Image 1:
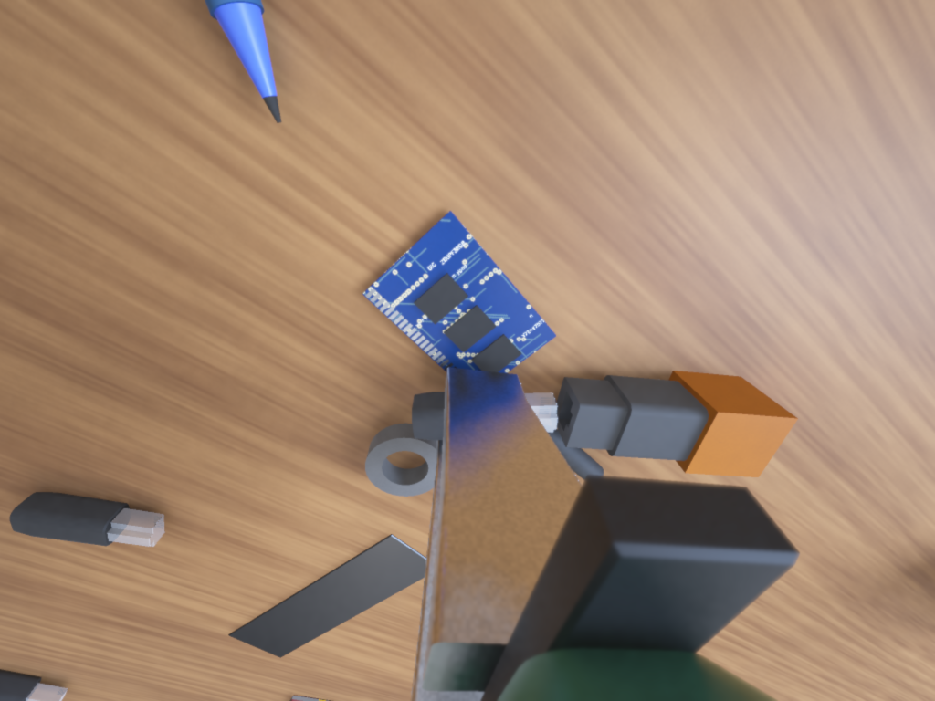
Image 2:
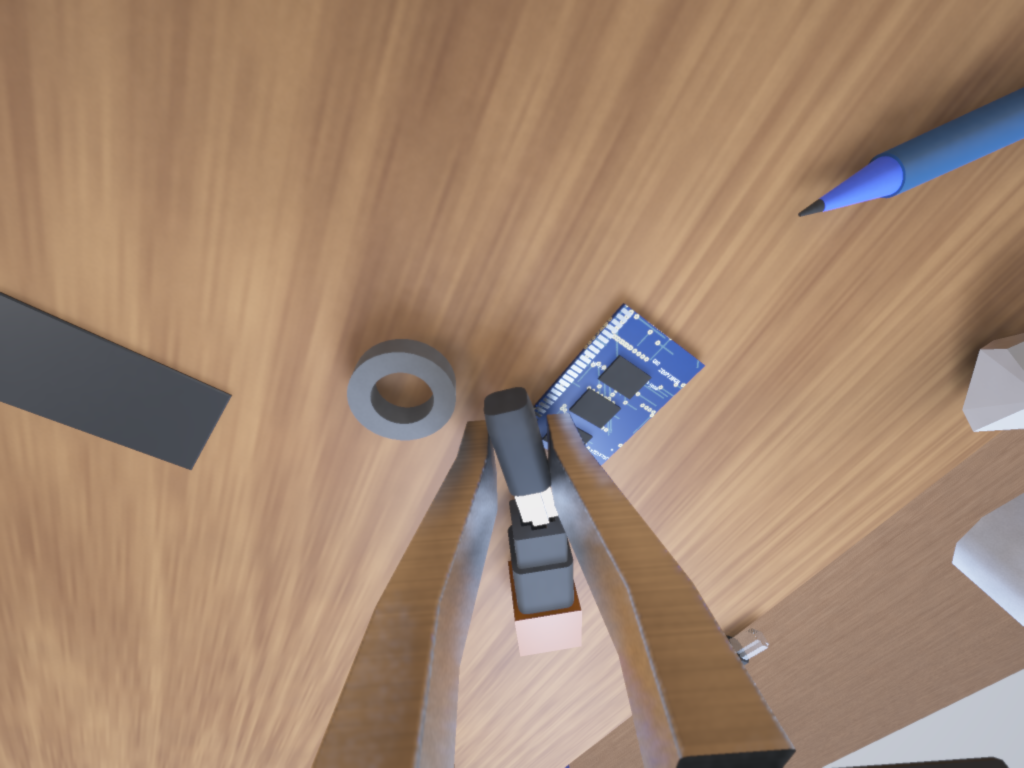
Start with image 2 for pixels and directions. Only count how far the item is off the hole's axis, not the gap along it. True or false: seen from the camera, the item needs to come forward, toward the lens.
False

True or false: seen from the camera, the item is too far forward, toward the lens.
True

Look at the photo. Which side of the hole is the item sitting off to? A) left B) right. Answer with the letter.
B

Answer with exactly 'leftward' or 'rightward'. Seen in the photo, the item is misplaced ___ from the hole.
rightward

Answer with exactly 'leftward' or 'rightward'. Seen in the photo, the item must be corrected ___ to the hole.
leftward

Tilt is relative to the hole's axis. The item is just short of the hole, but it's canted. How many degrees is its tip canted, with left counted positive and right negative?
-9°

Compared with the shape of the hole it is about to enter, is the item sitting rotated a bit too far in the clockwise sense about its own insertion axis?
Yes

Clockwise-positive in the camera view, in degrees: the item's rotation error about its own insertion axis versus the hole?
4°
